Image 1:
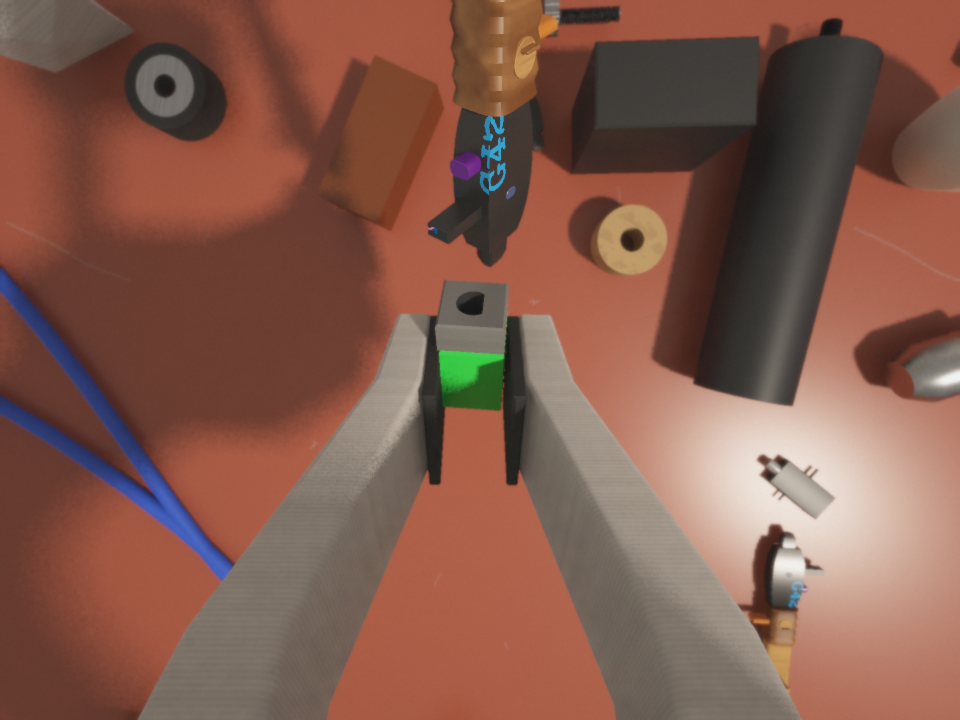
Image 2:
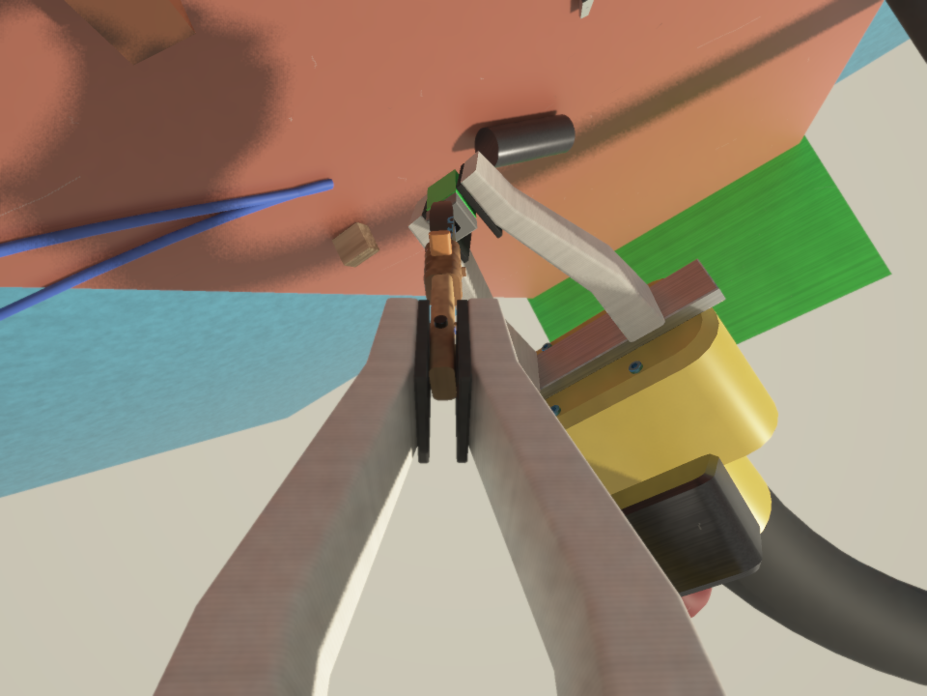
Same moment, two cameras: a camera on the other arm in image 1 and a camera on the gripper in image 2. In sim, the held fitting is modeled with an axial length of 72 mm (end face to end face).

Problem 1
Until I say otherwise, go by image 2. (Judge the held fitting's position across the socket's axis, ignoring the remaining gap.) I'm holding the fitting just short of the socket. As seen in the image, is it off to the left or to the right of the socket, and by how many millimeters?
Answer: To the left, 2.5 mm
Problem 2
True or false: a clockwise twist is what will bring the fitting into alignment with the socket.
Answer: False
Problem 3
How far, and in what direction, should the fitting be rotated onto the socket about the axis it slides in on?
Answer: 31 degrees counterclockwise
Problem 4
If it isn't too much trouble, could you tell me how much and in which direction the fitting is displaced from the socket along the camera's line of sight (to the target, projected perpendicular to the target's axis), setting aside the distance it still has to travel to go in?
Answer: 7.8 mm toward the camera
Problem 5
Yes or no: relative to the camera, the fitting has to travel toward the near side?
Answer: No
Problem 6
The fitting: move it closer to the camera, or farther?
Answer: Farther
